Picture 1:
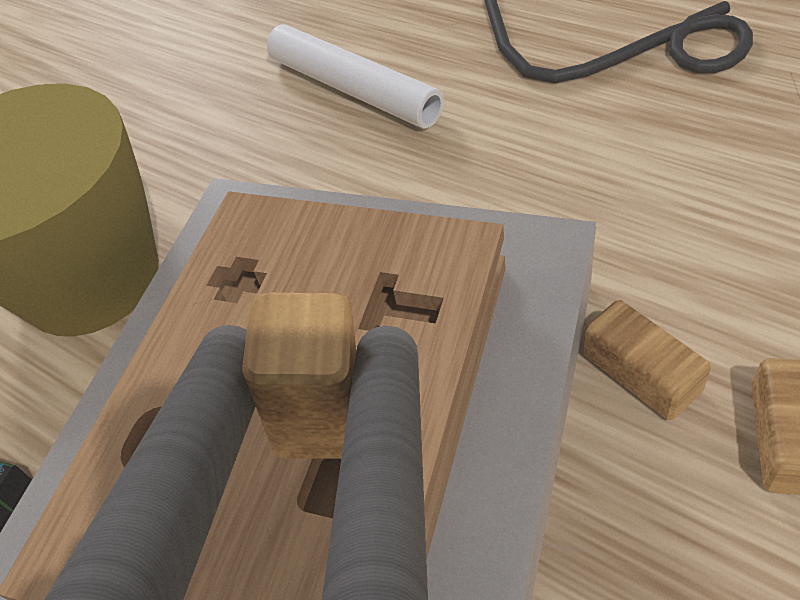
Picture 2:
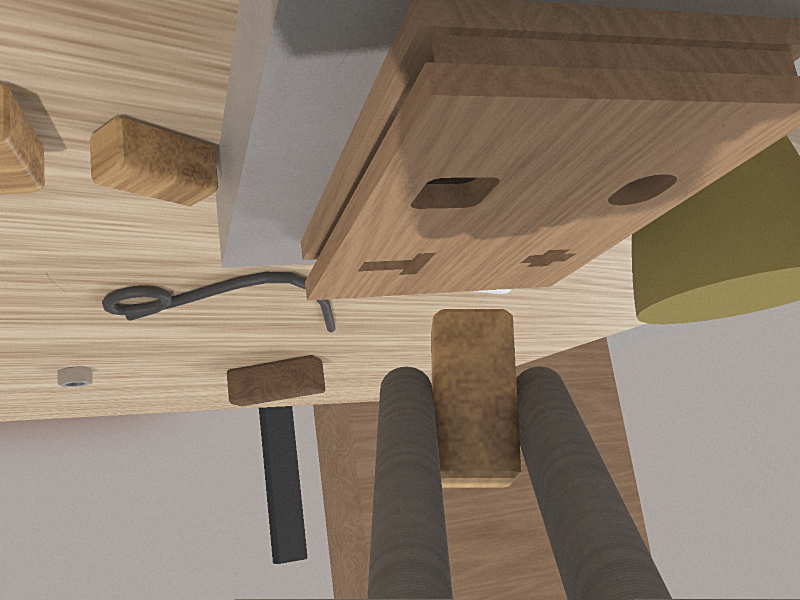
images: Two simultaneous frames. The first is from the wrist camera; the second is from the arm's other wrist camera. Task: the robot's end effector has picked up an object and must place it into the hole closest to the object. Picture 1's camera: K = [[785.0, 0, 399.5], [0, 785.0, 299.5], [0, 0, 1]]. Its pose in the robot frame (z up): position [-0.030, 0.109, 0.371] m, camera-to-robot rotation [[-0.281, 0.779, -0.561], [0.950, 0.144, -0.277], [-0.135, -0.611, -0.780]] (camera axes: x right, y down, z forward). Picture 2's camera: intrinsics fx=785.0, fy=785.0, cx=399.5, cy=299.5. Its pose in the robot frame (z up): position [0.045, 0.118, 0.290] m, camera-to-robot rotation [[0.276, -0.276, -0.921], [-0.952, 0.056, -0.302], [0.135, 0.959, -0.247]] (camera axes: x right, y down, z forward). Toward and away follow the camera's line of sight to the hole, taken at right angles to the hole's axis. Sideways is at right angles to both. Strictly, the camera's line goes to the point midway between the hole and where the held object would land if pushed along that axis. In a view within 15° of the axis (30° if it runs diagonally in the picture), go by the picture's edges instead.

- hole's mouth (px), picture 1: (341, 481)
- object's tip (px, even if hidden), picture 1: (317, 419)
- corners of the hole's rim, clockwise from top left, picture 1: (318, 440), (388, 455), (365, 526), (292, 508)
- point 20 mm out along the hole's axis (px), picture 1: (318, 430)
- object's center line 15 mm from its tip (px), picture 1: (308, 379)
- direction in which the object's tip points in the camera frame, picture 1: [0.00, 0.53, 0.85]
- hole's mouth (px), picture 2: (454, 193)
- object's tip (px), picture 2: (470, 320)
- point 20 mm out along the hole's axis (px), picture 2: (471, 295)
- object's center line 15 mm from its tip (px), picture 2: (473, 402)
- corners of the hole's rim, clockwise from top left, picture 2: (430, 177), (504, 177), (475, 207), (407, 209)
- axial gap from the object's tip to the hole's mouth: 24.7 mm
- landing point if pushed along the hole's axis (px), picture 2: (449, 193)
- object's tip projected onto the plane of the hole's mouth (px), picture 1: (345, 484)
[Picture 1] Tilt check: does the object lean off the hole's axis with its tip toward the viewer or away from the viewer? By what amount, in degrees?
9° away
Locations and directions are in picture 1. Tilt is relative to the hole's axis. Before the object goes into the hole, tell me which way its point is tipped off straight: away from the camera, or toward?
Away
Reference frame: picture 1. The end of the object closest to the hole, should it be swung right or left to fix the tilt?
It should be swung right.
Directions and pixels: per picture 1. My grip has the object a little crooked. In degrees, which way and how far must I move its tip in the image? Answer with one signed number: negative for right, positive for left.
-4°
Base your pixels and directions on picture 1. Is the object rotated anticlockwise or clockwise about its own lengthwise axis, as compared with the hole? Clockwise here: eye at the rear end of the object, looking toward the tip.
anticlockwise
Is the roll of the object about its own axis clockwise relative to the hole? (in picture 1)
no
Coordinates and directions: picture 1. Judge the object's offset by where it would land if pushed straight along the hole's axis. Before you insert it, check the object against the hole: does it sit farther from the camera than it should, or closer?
Closer
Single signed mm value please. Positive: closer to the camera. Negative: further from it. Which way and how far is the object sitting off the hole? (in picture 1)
0.9
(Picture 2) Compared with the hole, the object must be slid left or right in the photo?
Right
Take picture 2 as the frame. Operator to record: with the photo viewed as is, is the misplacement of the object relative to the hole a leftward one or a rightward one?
Leftward
